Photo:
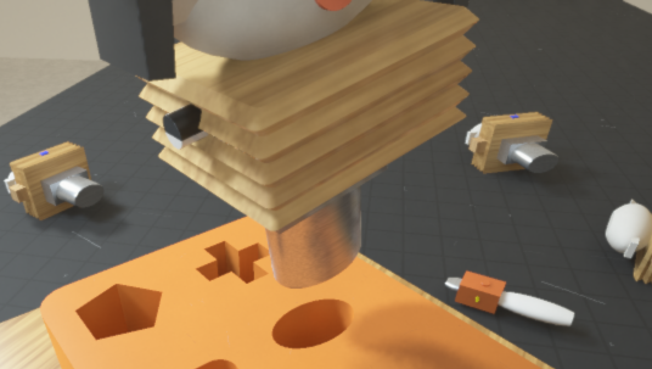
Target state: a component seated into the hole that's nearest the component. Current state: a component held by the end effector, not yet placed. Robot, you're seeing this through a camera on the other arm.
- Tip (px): [318, 260]
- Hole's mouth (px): [313, 322]
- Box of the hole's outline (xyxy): [271, 299, 354, 348]
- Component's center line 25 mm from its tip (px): [311, 187]
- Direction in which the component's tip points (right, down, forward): [0.16, 0.71, 0.68]
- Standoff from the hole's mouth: 22.4 mm
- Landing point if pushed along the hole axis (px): [314, 317]
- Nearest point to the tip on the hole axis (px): [317, 264]
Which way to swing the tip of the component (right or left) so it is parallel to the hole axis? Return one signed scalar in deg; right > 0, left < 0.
-6.9
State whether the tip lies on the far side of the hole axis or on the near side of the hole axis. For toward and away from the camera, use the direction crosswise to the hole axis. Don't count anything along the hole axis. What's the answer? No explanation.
Far side
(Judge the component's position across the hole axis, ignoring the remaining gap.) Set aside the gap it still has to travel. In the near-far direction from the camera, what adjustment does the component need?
Move it nearer the camera.
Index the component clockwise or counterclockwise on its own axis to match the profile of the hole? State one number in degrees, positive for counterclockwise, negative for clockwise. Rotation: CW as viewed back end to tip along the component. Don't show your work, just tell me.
0.0
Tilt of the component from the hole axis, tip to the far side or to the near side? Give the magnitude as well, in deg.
Far side, 7.0°
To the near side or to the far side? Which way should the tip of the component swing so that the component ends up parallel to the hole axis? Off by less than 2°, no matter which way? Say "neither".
Near side
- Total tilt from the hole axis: 9.8°
